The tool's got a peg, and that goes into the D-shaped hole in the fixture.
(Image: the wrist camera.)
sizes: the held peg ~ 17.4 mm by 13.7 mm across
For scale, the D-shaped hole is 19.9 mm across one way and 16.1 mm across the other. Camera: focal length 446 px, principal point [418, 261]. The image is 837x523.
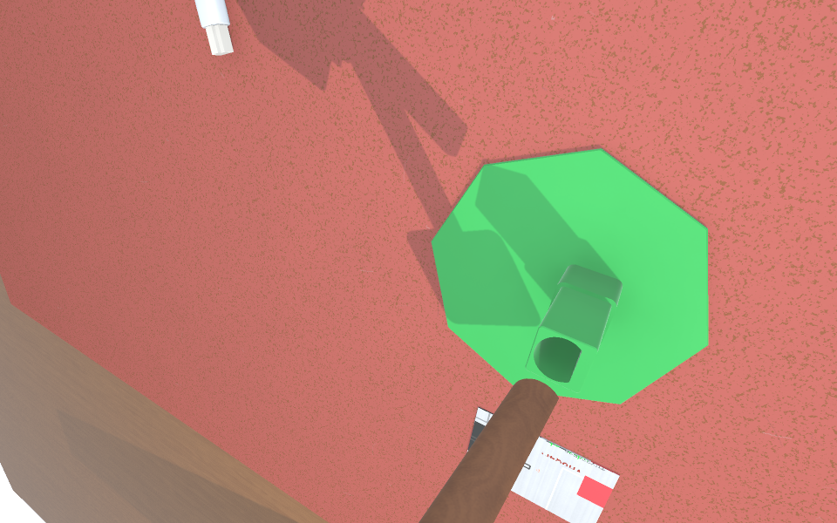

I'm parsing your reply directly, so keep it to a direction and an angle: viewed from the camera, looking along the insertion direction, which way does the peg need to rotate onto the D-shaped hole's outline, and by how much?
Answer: counterclockwise 13°

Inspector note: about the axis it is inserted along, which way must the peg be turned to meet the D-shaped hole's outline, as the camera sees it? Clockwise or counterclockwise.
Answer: counterclockwise

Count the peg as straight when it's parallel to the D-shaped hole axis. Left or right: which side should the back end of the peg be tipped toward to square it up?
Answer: Right

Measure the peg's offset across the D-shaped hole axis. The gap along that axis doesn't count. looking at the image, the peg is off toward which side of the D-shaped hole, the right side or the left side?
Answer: the left side
